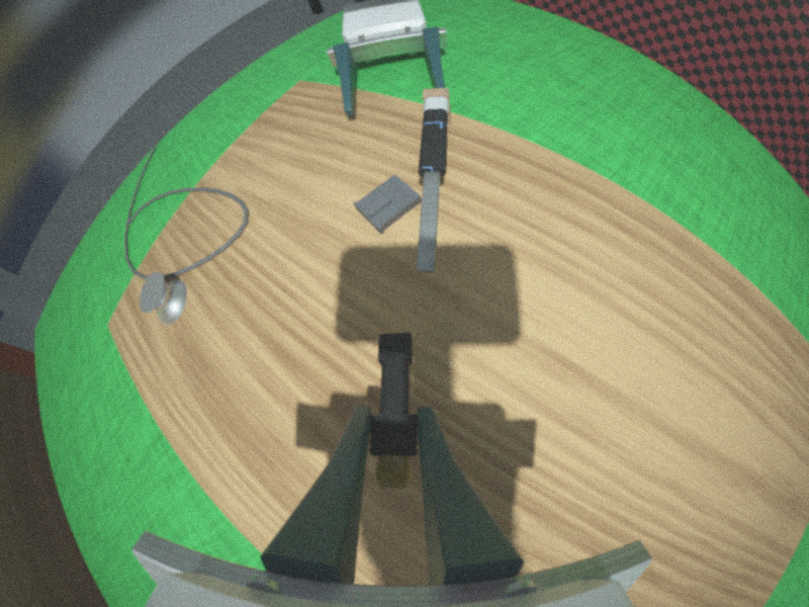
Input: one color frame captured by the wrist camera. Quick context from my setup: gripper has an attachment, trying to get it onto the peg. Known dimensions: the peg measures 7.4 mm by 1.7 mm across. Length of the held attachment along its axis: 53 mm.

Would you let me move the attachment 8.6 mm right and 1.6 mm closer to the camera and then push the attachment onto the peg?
Not yet. Swing the attachment's tail end 5° left and 14° farther from the camera, pivoting on its leading end. Then make that move, and slide it straight on.

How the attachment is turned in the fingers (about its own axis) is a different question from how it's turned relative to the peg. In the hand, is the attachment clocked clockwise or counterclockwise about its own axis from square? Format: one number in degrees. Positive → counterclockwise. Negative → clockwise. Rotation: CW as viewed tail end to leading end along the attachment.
11

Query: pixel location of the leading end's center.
(395, 336)

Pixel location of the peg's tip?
(425, 271)

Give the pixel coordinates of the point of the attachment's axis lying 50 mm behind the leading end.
(393, 479)

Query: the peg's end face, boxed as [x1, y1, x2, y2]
[415, 270, 434, 272]

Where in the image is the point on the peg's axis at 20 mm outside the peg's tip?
(421, 322)

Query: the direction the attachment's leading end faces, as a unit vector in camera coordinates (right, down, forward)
[0.01, -0.86, 0.52]

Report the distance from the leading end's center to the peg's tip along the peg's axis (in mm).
25.5 mm

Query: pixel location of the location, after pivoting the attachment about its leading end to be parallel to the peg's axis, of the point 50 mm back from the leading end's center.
(382, 474)

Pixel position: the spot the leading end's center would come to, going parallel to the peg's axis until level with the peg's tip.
(402, 271)
